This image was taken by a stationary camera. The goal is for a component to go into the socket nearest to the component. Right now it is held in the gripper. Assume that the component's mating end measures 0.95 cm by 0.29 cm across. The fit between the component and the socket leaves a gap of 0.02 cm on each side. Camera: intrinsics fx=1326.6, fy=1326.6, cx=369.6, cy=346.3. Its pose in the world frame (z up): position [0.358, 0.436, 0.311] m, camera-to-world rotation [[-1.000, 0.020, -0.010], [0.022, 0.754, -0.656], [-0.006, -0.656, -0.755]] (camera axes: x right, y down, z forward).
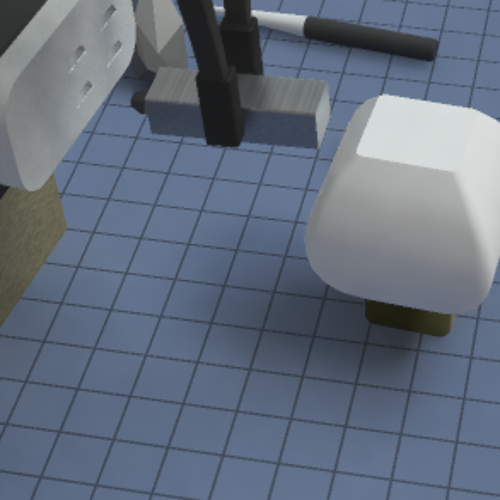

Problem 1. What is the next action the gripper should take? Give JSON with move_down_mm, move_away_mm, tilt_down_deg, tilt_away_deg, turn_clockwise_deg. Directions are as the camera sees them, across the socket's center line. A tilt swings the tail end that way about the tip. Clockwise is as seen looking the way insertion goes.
{"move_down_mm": 1.2, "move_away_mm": -1.6, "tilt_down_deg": 6, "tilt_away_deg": -4, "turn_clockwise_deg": -1}

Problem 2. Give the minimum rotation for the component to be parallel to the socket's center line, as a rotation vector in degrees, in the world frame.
[-1, -2, -7]

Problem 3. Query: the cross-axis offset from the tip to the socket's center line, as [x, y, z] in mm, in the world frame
[0.7, 1.9, 0.2]

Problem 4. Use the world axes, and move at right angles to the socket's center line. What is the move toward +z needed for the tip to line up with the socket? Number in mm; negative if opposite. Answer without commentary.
0.2

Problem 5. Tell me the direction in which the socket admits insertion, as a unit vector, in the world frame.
[0.94, -0.33, 0.00]

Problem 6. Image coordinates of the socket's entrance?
(84, 92)

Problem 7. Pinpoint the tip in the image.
(132, 98)

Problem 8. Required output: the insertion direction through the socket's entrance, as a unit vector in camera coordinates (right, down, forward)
[-0.95, -0.23, 0.21]

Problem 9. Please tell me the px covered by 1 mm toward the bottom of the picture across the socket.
3.6

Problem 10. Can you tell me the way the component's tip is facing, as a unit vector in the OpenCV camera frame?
[-0.98, -0.11, 0.16]

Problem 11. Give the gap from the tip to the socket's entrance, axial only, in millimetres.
13.8 mm

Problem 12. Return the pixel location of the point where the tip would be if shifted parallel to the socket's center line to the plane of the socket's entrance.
(87, 88)

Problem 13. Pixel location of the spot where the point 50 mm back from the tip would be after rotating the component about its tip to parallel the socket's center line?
(302, 133)
